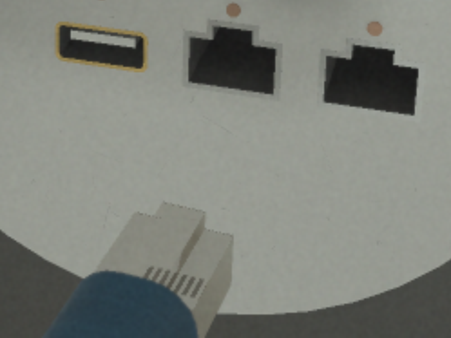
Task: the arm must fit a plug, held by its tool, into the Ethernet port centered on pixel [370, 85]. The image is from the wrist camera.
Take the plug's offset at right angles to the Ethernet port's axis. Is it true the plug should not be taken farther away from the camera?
Yes

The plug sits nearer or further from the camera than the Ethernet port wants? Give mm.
Further, 5.9 mm.

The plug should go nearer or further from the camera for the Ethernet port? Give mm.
Nearer, 5.9 mm.

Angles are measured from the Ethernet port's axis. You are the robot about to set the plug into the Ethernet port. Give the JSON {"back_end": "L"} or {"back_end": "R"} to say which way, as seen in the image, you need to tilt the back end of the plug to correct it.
{"back_end": "R"}

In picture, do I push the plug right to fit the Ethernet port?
Yes
